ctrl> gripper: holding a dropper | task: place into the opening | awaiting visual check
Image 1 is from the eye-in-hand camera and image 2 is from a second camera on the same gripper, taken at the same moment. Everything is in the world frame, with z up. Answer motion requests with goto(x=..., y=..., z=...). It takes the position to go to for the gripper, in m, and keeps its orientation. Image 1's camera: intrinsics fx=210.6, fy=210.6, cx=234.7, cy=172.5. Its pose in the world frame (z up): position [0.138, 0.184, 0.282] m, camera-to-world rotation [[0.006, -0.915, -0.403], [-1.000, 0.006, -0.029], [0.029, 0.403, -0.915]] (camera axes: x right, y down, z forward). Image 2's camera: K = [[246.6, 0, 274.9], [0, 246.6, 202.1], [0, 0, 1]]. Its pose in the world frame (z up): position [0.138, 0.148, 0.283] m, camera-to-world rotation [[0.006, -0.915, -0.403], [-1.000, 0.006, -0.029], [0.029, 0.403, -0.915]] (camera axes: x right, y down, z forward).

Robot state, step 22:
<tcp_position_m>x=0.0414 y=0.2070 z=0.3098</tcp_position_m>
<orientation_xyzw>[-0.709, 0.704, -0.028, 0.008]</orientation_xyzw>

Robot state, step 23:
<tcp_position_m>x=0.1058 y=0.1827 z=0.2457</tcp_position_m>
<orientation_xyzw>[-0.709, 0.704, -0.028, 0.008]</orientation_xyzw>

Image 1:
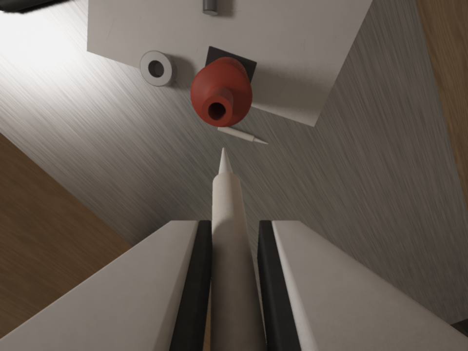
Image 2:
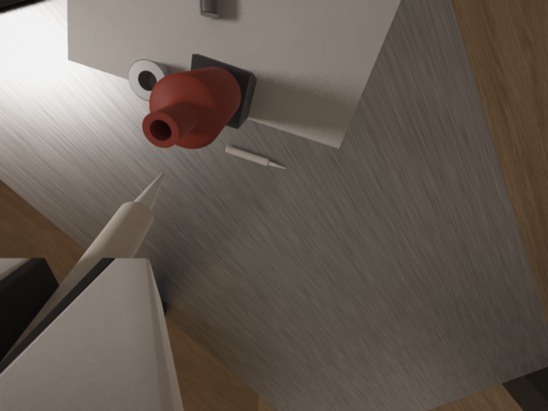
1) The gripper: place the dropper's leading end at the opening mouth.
goto(x=0.1195, y=0.1859, z=0.2338)
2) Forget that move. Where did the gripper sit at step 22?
x=0.0414 y=0.2070 z=0.3098
